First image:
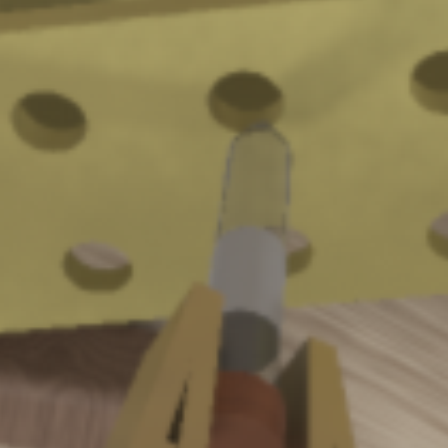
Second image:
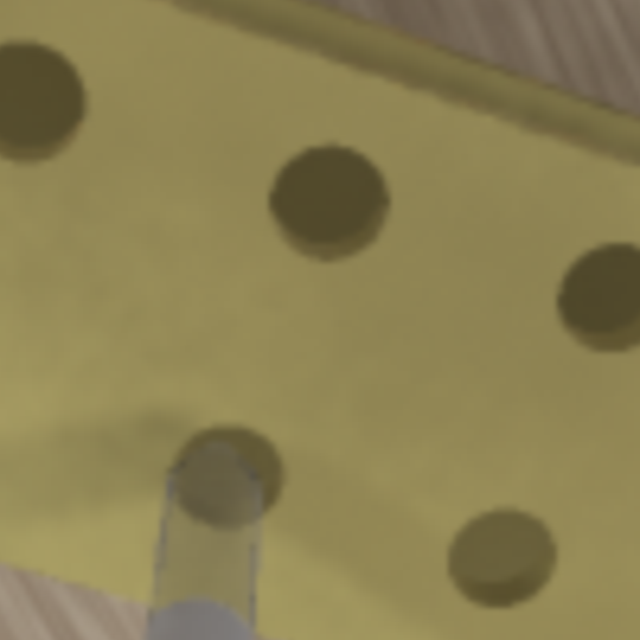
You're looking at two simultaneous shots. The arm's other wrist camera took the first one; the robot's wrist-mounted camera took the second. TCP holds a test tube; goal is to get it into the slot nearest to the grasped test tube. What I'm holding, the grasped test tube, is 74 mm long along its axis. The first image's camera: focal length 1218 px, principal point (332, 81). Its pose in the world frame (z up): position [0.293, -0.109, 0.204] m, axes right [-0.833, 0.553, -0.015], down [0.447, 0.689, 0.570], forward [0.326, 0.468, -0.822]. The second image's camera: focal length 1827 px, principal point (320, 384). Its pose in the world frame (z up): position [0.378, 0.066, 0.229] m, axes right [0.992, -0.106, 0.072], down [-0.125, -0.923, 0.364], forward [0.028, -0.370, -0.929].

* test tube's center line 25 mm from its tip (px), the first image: (254, 210)
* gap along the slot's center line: 2.3 mm
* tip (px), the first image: (262, 127)
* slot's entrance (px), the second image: (227, 477)
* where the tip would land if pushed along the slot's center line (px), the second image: (217, 442)
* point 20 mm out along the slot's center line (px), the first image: (236, 179)
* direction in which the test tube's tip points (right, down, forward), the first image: [0.00, -0.46, 0.89]
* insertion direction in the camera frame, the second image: [-0.07, -0.36, 0.93]

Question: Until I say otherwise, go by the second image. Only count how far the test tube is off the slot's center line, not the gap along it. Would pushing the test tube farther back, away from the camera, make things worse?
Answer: No

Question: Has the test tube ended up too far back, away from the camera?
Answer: No
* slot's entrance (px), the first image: (245, 102)
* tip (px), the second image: (218, 450)

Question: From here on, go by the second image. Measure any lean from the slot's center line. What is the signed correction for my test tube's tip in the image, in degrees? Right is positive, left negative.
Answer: -4.3°
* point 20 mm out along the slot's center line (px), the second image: (232, 557)

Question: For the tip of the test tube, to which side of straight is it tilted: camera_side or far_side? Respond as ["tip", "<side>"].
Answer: ["tip", "camera_side"]

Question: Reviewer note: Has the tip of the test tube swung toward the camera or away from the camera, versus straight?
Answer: The tip has swung 5.9° toward the camera.
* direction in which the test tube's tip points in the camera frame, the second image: [0.00, -0.46, 0.89]
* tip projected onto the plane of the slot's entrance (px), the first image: (263, 119)

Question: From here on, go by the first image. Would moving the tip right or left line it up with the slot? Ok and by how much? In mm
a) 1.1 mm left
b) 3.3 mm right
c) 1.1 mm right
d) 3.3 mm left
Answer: d

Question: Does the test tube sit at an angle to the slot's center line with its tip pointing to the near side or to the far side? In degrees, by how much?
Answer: 7.3° to the far side

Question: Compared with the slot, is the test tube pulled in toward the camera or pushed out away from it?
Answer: Pushed out
